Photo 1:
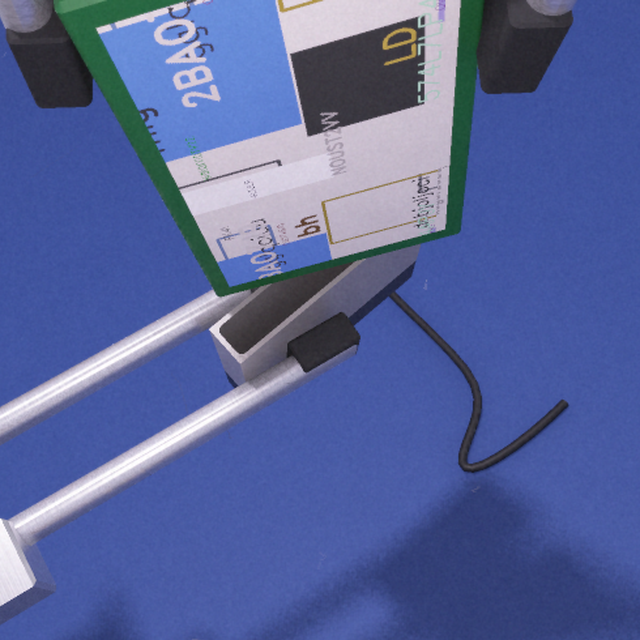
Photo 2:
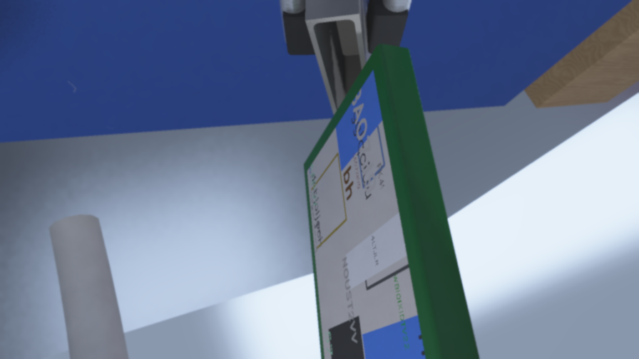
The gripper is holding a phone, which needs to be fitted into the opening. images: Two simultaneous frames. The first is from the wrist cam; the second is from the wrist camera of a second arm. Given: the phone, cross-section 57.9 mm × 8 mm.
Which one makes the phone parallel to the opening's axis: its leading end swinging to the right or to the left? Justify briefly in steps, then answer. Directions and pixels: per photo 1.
Leading end at (334, 252)
50 mm back along its center line: (307, 127)
If it were straight, that would be at (340, 135)
The difference has a component of 33.0 px to the left
At about 5.7 px/mm, that's 33.0 / 5.7 = 5.8 mm
Its tail end leans asin(5.8 / 50) = 7° that way, so its leading end points to the right
Final answer: Left
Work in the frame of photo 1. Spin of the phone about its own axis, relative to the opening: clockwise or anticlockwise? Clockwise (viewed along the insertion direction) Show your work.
Across its leading end, its midline runs from (218, 283) to (452, 220)
Matched to the opening, that would run from (243, 331) to (421, 176)
So it's rolled about 28° clockwise
Final answer: Clockwise
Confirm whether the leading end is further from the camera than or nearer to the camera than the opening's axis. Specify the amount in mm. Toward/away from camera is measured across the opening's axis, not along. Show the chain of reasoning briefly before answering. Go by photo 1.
Photo 1: leading end at (334, 252), opening at (322, 264)
Photo 2: leading end at (346, 115), opening at (348, 93)
Let g be the gap along the axis, d the offset away from photo 1's camera, and s the offset to the right in photo 1
s ≈ 2.5 mm
In photo 1 it looks 2.8 mm out along the axis: 0.39 g + 0.92 d - 0.01 s = 2.8
In photo 2 it looks 5.7 mm out along the axis: 0.85 g + 0.32 d + 0.41 s = 5.7
Solving: g = 5.2 mm, d = 0.9 mm
Final answer: Further, 0.9 mm
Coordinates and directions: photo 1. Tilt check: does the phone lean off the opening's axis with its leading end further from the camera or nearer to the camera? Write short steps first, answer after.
Leading end at (334, 252)
50 mm back along its center line: (307, 127)
If it were straight, that would be at (340, 135)
The difference has a component of 8.6 px further from the camera
At about 4.95 px/mm, that's 8.6 / 4.95 = 1.7 mm
Its tail end leans asin(1.7 / 50) = 2° that way, so its leading end points nearer to the camera
Final answer: Nearer
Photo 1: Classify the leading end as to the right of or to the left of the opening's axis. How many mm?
Right, 2.5 mm
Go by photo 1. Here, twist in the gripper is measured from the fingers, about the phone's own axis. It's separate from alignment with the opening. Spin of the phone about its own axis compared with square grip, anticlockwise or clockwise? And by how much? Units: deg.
Anticlockwise, 10°
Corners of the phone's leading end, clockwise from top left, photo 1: (216, 272), (448, 209), (456, 232), (221, 295)
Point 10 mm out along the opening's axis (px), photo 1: (323, 247)
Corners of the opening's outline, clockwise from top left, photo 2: (312, 23), (353, 18), (372, 139), (345, 141)
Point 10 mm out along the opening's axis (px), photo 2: (349, 126)
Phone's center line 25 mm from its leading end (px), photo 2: (358, 199)
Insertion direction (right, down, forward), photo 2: [0.00, -0.94, 0.35]
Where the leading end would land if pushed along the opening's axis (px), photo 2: (345, 98)
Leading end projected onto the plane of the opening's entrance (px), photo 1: (333, 261)
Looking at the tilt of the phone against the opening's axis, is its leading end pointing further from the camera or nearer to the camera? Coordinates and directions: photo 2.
Further
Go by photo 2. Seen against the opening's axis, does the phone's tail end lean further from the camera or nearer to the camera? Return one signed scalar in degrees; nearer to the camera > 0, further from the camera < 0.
4
